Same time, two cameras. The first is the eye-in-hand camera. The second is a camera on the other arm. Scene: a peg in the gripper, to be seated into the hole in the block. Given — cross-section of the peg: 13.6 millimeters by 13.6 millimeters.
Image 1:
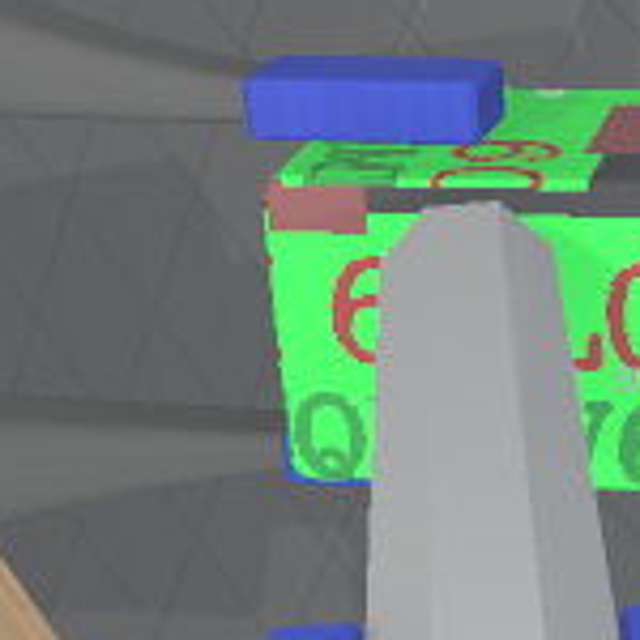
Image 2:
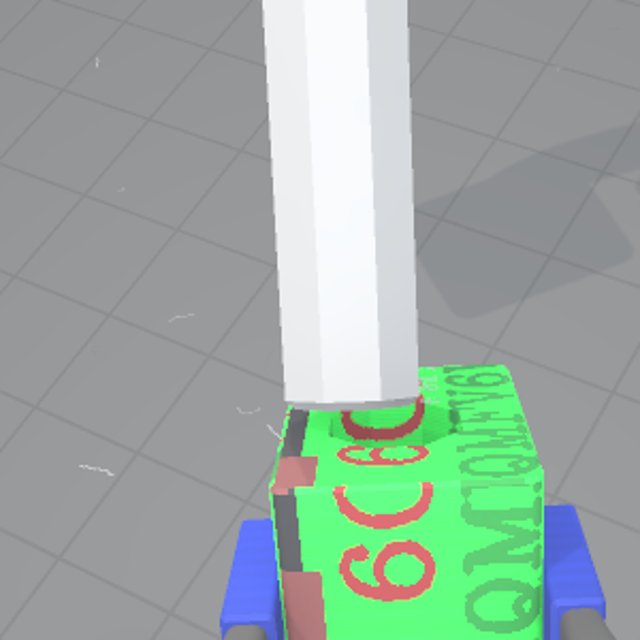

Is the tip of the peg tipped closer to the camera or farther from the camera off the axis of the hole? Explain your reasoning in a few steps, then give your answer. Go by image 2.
If it were straight, the peg would be seen about 72° from end-on
It's seen about 85° from end-on
Its back end leans 85 - 72 = 13° farther from the camera, so its tip points closer to the camera
=> Closer
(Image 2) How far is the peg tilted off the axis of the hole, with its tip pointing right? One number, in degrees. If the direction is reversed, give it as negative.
-1
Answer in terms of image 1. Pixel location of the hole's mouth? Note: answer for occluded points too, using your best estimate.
[477, 329]
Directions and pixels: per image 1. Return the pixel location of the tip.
[469, 285]
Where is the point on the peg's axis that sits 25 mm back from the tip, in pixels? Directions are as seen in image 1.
[477, 405]
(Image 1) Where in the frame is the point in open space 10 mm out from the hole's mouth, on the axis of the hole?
[450, 373]
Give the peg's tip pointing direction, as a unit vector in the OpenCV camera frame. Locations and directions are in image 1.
[-0.07, -0.51, 0.85]
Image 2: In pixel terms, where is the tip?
[352, 405]
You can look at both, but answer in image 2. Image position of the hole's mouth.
[395, 423]
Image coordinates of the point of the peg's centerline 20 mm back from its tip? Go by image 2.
[344, 205]
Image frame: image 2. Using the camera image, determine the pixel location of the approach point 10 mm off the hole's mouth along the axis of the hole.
[390, 330]
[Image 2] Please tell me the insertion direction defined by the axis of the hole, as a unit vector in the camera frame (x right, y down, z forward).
[0.04, 0.89, 0.45]
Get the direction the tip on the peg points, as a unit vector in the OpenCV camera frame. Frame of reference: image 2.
[0.03, 0.97, 0.23]
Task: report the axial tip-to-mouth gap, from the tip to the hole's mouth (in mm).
2.2
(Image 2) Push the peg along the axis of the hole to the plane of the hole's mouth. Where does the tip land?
[354, 425]
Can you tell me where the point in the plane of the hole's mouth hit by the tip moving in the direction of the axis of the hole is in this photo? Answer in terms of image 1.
[475, 276]
